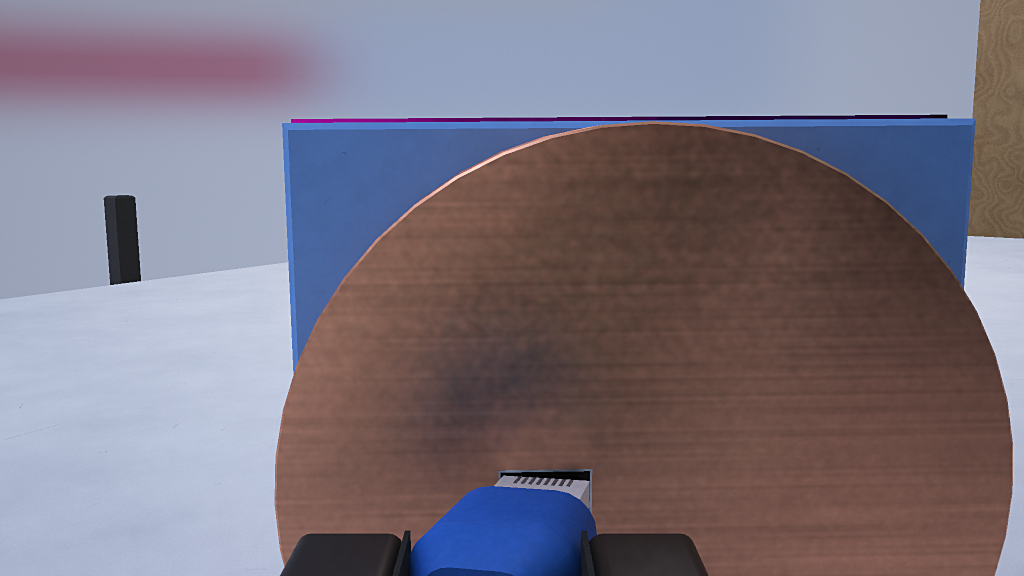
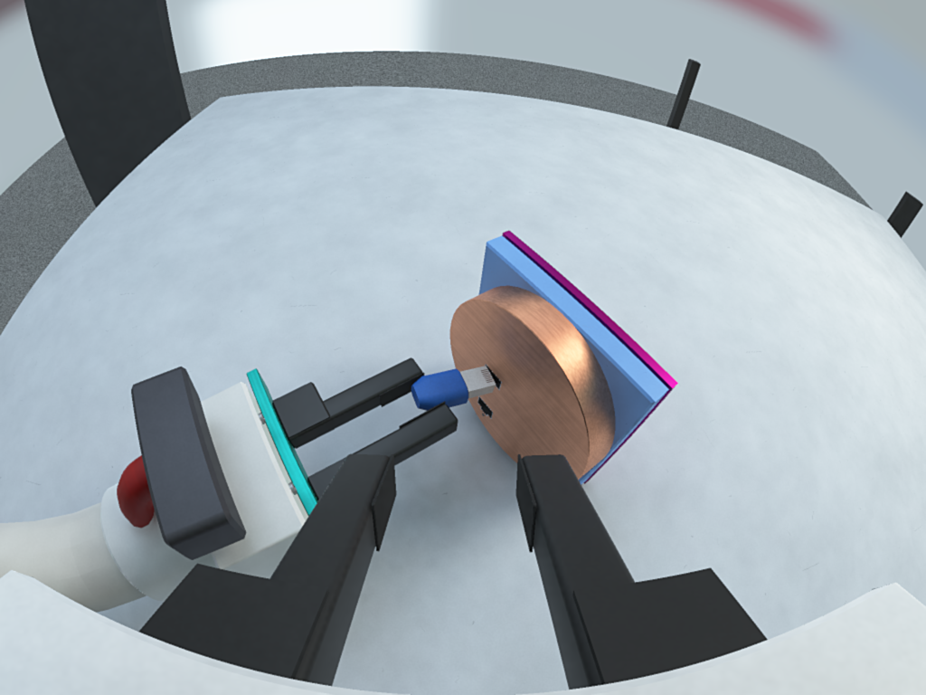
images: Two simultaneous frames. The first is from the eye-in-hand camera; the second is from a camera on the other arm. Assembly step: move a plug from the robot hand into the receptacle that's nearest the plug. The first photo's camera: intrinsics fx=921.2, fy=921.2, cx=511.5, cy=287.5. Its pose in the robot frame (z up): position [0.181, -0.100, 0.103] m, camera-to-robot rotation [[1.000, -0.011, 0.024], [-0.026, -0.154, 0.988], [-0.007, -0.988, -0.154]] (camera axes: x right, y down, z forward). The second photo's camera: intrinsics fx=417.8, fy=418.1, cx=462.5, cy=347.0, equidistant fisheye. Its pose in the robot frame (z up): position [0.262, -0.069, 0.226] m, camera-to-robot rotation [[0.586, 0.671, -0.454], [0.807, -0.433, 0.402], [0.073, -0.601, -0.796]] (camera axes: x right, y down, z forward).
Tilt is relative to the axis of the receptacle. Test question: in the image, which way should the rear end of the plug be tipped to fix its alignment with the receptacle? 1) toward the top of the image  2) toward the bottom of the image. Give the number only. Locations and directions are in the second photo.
2

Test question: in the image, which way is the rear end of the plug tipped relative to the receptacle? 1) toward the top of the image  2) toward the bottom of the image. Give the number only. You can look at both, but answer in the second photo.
1

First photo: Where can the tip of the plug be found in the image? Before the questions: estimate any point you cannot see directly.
(546, 502)

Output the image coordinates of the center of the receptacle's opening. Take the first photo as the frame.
(545, 496)

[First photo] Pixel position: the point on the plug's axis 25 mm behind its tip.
(505, 562)

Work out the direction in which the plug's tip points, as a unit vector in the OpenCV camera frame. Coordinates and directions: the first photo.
[0.21, -0.03, 0.98]

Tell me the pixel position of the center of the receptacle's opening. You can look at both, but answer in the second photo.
(492, 377)

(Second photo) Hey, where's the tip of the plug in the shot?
(489, 378)

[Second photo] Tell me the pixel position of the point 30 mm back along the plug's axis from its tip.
(432, 392)

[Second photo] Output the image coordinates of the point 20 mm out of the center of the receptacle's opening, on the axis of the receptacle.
(459, 396)

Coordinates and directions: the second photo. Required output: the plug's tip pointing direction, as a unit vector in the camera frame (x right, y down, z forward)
[0.91, -0.19, 0.38]

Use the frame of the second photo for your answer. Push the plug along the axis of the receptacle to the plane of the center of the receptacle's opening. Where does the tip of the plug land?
(492, 377)

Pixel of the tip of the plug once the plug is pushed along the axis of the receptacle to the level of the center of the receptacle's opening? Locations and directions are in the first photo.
(545, 497)
